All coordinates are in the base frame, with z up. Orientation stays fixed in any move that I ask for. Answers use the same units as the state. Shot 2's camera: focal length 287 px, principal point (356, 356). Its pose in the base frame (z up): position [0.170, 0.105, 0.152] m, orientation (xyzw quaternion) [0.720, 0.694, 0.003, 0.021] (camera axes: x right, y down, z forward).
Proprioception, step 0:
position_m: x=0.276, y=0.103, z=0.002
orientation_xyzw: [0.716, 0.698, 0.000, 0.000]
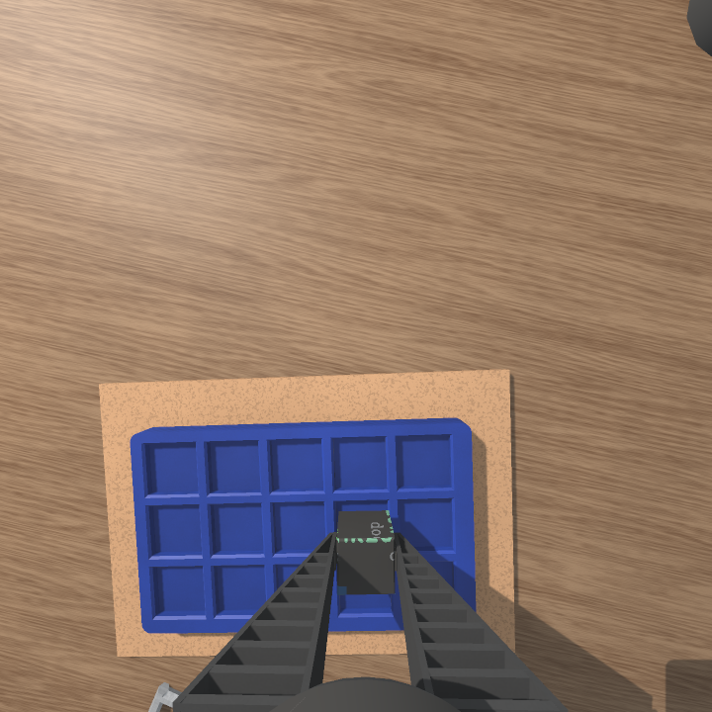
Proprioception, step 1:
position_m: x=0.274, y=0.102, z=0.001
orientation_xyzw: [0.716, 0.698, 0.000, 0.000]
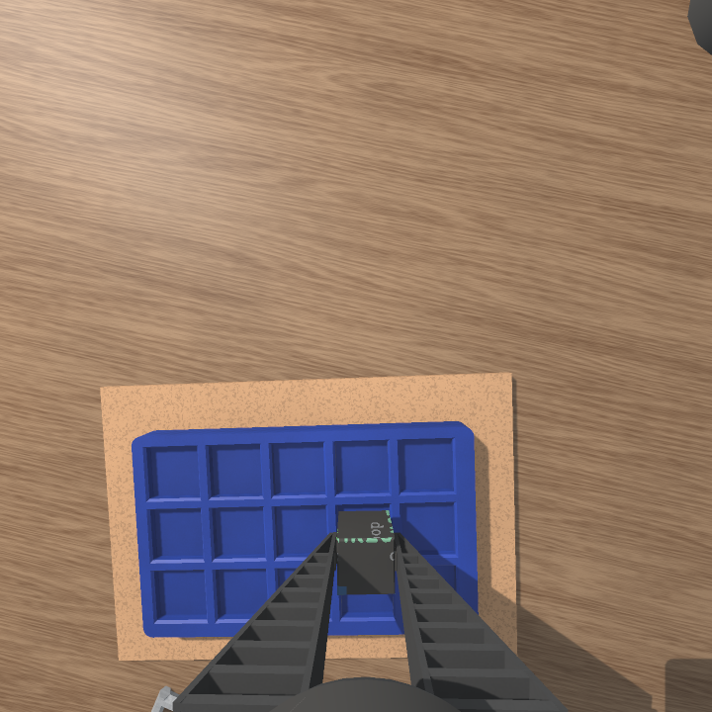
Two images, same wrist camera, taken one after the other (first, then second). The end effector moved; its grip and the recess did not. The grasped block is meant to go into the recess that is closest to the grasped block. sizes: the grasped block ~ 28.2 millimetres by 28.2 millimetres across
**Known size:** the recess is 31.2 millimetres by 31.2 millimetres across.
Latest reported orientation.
[0.716, 0.698, 0.000, 0.000]

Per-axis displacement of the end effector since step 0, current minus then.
x=-0.002, y=-0.001, z=-0.001

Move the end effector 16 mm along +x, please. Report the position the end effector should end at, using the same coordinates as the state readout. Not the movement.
x=0.290, y=0.102, z=0.001
